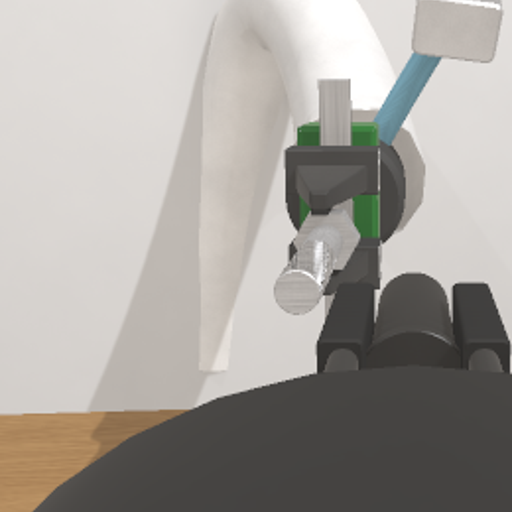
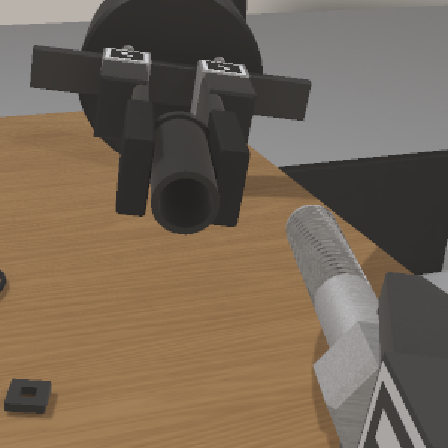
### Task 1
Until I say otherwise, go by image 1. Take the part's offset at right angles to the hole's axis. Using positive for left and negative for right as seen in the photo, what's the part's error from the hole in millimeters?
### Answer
+28.0 mm
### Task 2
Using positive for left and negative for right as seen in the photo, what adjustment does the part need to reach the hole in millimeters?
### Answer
-28.0 mm
